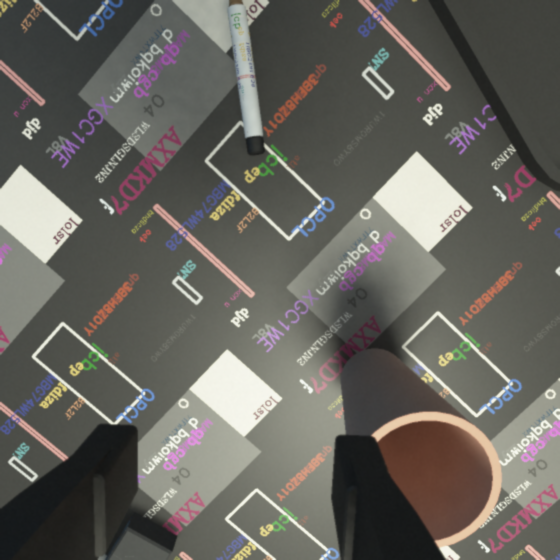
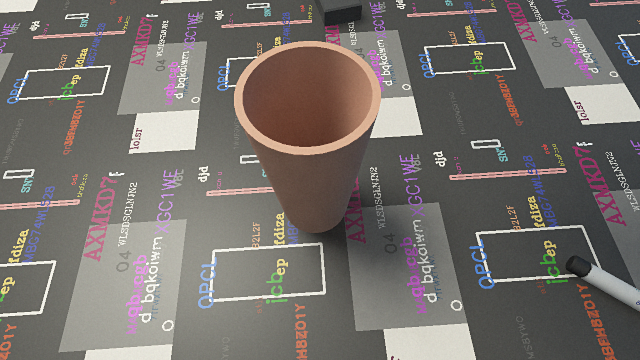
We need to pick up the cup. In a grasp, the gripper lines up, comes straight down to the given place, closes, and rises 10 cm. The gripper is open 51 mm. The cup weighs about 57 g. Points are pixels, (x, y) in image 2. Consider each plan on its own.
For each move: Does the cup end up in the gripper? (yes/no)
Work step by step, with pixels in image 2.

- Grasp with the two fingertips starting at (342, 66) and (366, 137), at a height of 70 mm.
Way in: a finger hits the cup at (380, 101).
Answer: no

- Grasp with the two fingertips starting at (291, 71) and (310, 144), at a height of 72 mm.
Way in: clear.
The fingers overlap it by 37 mm from their tips.
Width at the pads: 6 mm
Once gripped, the pads press on it about 10° from head-on.
Weight: about 57 g
Center of mass: (312, 161), 27 mm horizontally from the middle of where it's gripped
The pads can hold that.
Answer: yes

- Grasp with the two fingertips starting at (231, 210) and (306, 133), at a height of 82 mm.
Way in: clear.
The fingers overlap it by 28 mm from their tips.
Width at the pads: 7 mm
Once gripped, the pads press on it about 10° from head-on.
Weight: about 57 g
Center of mass: (312, 161), 27 mm horizontally from the middle of where it's gripped
The pads can hold that.
Answer: yes

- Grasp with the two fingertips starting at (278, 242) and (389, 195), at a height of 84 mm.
Way in: clear.
Between the pads: nothing. They close 8 mm to the side of it.
Answer: no

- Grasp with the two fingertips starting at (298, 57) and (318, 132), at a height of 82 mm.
Way in: clear.
The fingers overlap it by 27 mm from their tips.
Width at the pads: 7 mm
Once gripped, the pads press on it about 10° from head-on.
Weight: about 57 g
Center of mass: (312, 161), 27 mm horizontally from the middle of where it's gripped
The pads can hold that.
Answer: yes
